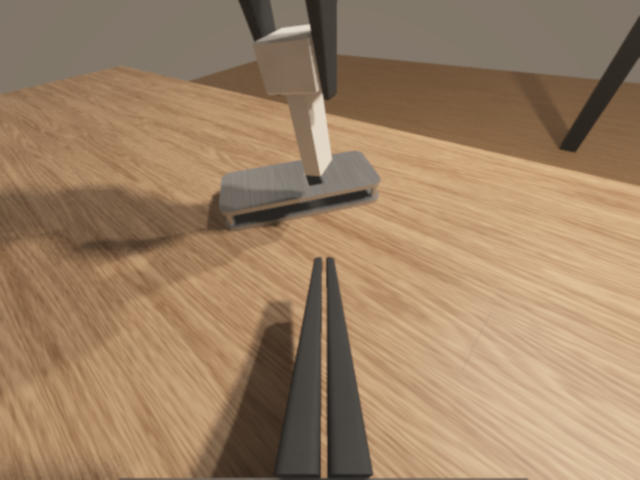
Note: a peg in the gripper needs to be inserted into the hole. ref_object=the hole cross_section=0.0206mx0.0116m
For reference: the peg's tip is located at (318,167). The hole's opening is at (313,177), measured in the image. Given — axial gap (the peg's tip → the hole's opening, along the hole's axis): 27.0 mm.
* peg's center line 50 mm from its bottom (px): (303,84)
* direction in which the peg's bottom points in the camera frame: [0.15, 0.67, 0.73]
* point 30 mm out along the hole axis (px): (309,142)
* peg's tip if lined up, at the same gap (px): (310,146)

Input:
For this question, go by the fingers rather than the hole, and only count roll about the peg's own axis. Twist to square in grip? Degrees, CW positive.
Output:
+13.9°

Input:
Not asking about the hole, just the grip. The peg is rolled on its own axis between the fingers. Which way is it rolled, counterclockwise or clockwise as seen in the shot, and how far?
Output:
Counterclockwise, 13.9°

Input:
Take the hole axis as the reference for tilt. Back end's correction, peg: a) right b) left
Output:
a

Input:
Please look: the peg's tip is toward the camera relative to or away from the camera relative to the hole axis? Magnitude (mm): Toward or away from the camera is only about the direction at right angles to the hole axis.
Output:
toward, 31.5 mm

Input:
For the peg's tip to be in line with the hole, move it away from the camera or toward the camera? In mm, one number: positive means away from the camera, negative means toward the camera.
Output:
31.5

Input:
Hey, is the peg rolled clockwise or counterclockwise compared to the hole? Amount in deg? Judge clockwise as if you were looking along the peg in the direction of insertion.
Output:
clockwise, 35.9°
